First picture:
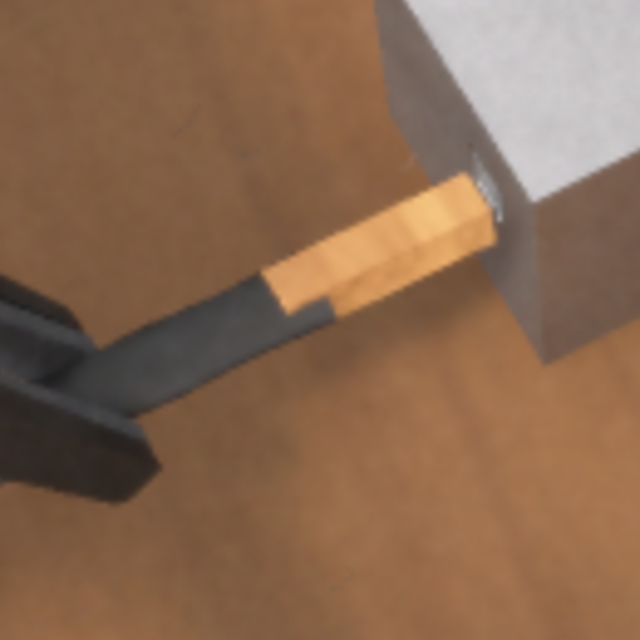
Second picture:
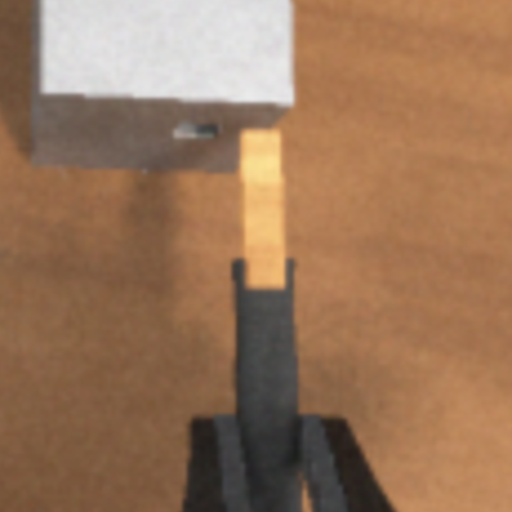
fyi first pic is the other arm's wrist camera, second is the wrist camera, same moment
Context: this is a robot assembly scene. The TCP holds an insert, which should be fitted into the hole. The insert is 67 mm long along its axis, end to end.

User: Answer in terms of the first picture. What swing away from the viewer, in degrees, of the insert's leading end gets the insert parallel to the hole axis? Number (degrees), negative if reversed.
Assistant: -1
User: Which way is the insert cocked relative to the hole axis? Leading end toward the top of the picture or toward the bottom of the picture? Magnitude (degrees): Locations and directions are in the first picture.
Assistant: down, 1°
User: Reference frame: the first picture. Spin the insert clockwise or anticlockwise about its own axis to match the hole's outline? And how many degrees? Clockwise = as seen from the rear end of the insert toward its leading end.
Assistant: Unclear from this view: somewhere between 40° clockwise and 3° anticlockwise. A closer look or another angle would help.
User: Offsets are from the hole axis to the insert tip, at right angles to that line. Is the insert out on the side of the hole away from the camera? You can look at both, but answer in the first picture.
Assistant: No
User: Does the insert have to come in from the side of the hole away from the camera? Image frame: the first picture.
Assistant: No
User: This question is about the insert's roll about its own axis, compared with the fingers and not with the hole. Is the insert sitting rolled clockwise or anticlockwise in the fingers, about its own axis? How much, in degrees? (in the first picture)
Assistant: Hard to tell from this view: somewhere between 29° clockwise and 14° anticlockwise. I'd look again from closer, or from another side.
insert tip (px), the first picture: [480, 207]
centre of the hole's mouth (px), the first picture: [485, 183]
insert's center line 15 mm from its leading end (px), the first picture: [287, 300]
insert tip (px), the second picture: [259, 137]
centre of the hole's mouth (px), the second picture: [198, 130]
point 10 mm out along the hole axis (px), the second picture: [199, 222]
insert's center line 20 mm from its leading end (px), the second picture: [265, 333]
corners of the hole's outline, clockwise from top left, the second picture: [182, 123], [222, 125], [213, 137], [175, 135]
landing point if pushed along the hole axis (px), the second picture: [258, 111]
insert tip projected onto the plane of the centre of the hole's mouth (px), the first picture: [514, 189]
